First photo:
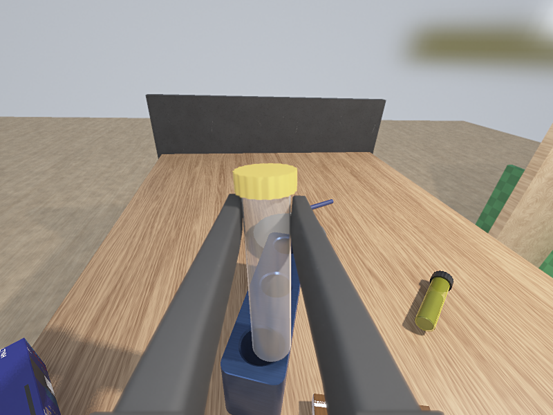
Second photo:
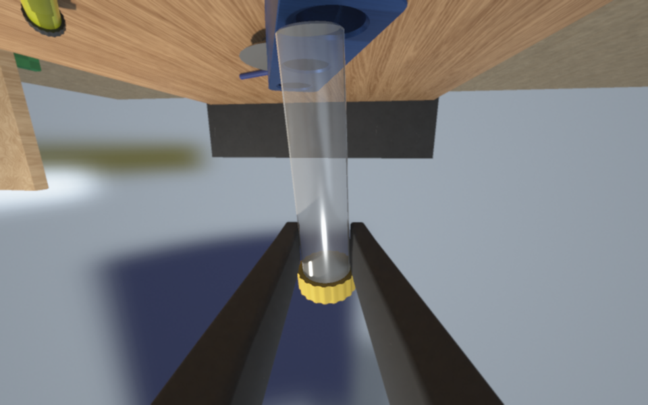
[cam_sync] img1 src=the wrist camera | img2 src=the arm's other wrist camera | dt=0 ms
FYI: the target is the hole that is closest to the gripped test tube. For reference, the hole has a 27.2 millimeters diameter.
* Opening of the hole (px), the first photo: (260, 344)
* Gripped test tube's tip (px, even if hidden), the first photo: (271, 345)
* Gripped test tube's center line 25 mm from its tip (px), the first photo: (270, 317)
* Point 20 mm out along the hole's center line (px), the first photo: (260, 326)
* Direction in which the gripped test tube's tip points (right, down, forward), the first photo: [0.03, 0.93, 0.36]
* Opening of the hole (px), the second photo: (330, 25)
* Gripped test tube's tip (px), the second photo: (309, 29)
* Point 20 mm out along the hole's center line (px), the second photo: (330, 80)
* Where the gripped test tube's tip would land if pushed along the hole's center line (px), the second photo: (309, 22)
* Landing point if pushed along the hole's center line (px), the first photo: (271, 347)

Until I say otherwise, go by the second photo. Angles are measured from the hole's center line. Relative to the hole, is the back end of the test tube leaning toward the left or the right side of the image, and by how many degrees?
Toward the right side, 4 degrees

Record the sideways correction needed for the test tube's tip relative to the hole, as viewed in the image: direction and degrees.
Right, 4°

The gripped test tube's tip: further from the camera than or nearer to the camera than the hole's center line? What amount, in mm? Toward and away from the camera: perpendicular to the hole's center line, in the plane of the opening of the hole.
1.8 mm nearer

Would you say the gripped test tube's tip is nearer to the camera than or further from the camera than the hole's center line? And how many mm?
1.8 mm nearer

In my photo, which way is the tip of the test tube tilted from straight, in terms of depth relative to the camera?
Toward the camera

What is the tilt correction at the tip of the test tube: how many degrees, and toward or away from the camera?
10° away from the camera
